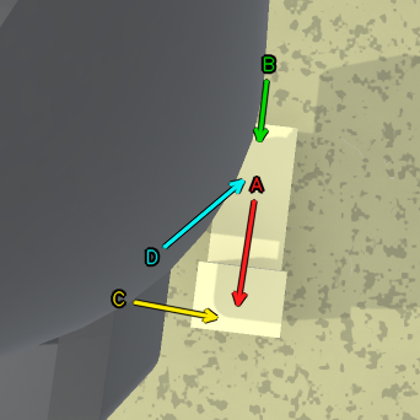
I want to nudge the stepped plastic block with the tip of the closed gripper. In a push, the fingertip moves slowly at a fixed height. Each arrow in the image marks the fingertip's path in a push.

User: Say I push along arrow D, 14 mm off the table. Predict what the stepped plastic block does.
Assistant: It slides, and turns clockwise by about 25° (seen from above).
